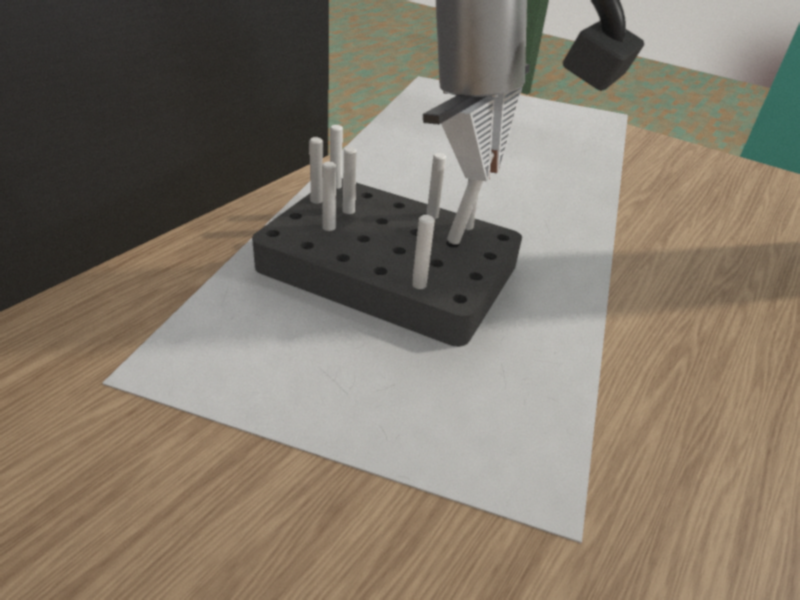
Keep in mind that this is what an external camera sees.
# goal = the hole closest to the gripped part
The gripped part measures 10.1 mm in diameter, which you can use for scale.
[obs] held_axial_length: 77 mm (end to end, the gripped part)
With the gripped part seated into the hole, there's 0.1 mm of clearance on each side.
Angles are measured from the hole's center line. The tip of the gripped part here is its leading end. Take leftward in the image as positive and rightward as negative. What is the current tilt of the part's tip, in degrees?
10.8°
